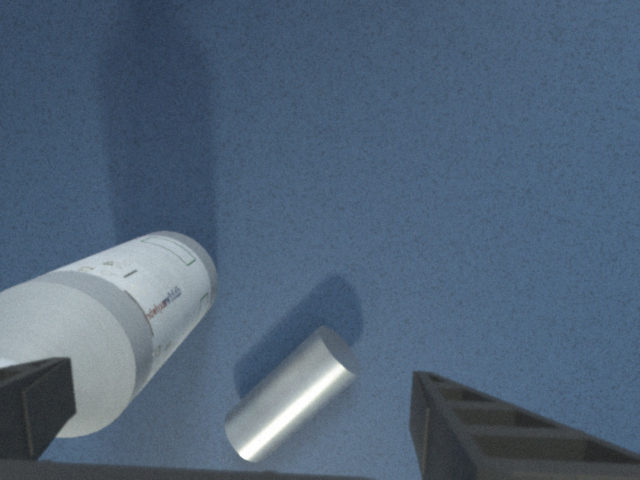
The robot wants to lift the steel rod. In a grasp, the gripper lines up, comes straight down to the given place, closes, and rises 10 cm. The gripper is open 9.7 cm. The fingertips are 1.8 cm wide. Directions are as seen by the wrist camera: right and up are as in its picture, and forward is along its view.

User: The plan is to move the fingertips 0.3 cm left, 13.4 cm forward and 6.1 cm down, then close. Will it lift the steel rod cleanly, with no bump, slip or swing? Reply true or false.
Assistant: false
